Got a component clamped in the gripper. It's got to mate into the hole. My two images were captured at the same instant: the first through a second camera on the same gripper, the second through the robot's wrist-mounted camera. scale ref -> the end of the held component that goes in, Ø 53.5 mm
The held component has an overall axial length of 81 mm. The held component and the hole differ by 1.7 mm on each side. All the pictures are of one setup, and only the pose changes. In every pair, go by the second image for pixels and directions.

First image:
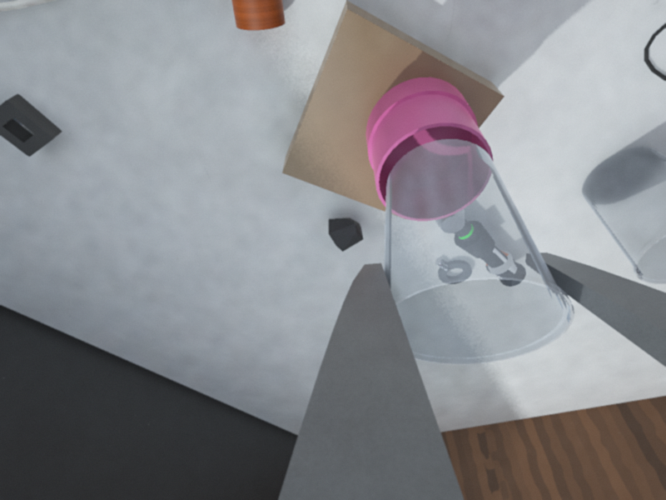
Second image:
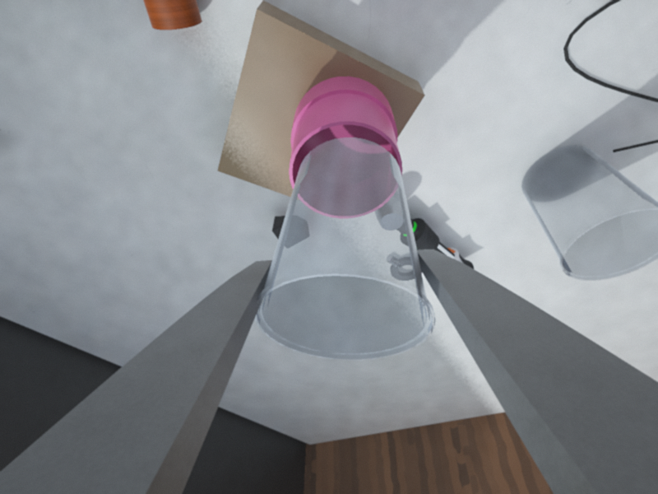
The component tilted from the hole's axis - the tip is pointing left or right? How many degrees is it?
right, 4°

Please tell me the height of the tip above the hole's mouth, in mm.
7.1 mm

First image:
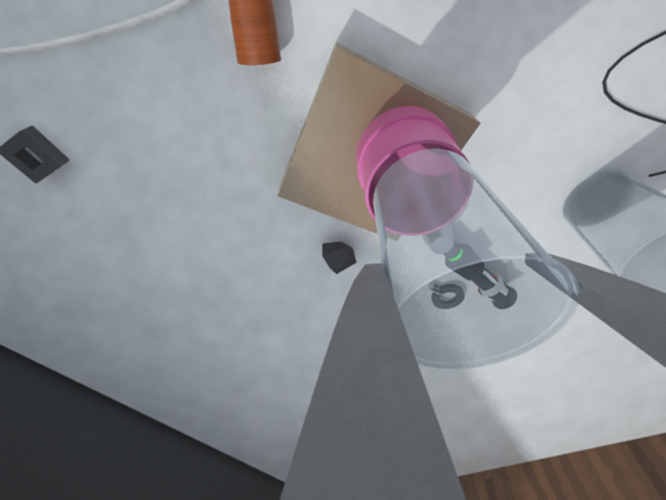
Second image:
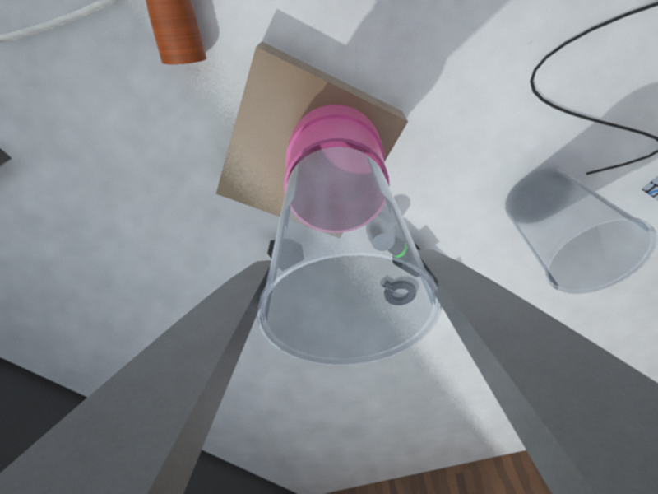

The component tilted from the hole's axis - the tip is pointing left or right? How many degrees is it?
left, 2°

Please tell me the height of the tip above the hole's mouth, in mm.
12.1 mm

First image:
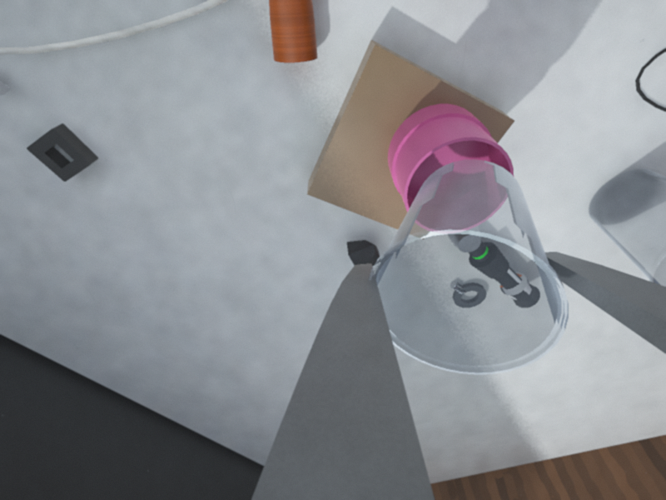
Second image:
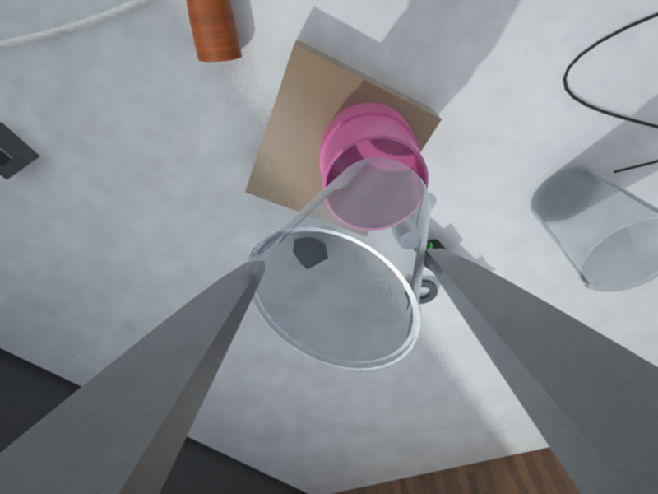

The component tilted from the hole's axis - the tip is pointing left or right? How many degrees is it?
right, 19°

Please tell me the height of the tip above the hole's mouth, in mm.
15.7 mm

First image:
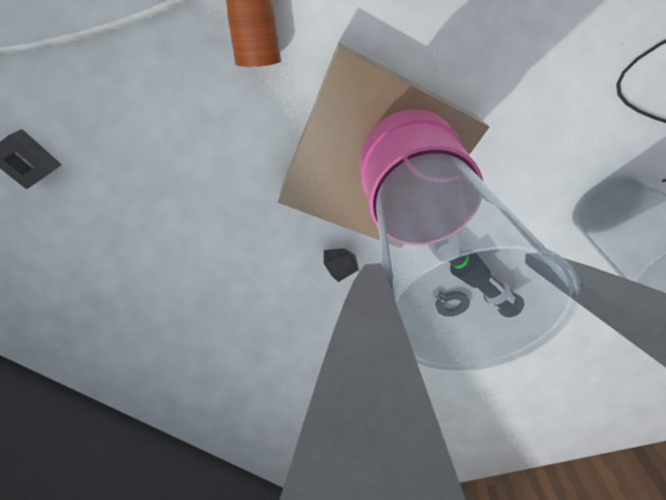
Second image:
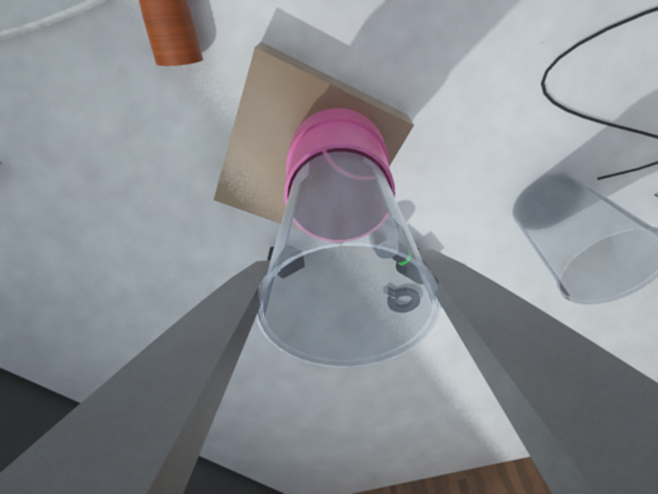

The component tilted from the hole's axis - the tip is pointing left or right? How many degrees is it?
0°

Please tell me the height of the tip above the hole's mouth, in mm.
0.8 mm
